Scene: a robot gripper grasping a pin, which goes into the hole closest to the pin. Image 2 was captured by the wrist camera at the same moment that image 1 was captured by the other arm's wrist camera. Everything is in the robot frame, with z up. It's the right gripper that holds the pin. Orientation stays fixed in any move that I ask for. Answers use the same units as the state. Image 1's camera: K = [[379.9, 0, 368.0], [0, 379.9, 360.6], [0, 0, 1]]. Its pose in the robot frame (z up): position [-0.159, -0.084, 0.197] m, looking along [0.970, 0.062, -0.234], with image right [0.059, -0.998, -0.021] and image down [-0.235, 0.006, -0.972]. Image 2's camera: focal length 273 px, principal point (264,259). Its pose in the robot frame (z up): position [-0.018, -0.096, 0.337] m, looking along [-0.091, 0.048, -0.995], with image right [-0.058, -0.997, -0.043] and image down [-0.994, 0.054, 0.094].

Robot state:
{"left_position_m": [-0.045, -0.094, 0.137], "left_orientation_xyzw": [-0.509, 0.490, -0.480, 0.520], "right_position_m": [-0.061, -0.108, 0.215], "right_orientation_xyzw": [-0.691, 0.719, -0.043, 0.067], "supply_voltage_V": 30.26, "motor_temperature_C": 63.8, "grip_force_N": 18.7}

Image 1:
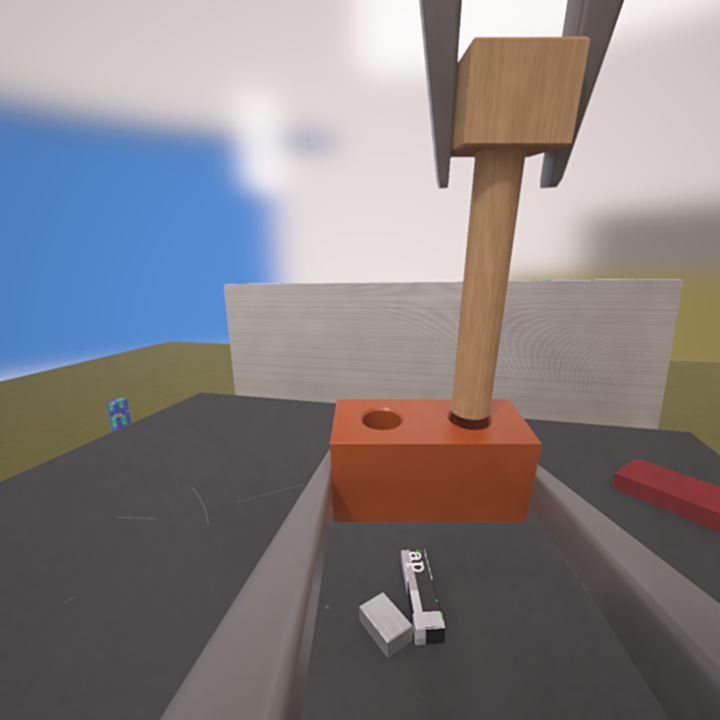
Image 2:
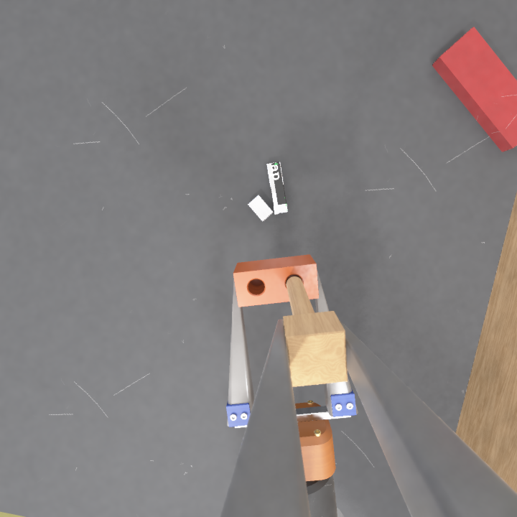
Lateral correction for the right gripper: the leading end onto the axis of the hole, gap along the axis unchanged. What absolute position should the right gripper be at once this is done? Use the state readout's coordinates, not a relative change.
[-0.061, -0.108, 0.215]

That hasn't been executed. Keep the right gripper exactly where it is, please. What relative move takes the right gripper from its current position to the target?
[0.000, 0.000, 0.000]

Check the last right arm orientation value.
[-0.691, 0.719, -0.043, 0.067]
